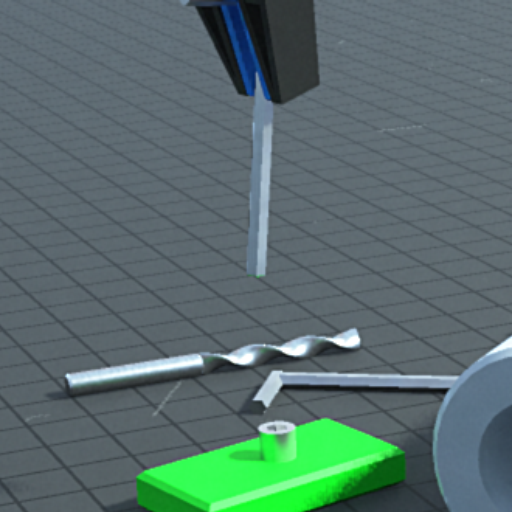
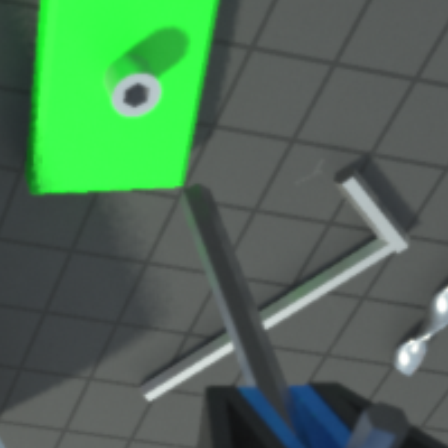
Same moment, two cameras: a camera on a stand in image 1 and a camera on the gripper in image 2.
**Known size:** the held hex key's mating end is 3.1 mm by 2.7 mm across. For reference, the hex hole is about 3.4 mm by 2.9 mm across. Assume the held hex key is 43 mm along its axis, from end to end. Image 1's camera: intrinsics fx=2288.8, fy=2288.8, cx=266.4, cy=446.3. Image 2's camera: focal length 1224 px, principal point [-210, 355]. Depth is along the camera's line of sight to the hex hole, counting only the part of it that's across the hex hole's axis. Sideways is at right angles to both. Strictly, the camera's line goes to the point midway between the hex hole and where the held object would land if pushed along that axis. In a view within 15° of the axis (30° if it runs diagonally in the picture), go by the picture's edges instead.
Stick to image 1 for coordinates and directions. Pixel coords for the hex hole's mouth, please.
[276, 427]
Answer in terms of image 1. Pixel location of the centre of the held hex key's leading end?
[255, 274]
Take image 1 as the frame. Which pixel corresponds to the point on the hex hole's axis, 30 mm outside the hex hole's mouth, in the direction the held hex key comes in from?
[267, 238]
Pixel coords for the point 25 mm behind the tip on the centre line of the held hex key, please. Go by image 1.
[263, 107]
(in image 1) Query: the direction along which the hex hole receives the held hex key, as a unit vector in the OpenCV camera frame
[0.05, 0.94, 0.34]
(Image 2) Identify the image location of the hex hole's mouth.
[136, 95]
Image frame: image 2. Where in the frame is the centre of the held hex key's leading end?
[194, 193]
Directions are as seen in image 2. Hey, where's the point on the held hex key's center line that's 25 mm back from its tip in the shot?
[264, 379]
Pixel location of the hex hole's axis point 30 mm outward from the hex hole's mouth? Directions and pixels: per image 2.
[206, 244]
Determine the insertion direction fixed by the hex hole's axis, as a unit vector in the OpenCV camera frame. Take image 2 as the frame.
[-0.02, -0.65, 0.76]
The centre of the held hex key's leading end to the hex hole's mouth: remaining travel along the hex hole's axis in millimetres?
25 mm
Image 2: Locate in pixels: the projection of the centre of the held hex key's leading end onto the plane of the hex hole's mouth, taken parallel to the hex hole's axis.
[136, 74]
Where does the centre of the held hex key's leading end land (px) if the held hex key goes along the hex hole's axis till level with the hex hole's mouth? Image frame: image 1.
[263, 432]
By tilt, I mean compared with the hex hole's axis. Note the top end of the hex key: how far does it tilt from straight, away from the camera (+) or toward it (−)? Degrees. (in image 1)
4°
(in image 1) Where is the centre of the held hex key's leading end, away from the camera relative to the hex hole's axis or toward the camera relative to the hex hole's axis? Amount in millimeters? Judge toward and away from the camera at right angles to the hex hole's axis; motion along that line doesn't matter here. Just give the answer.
toward, 2 mm
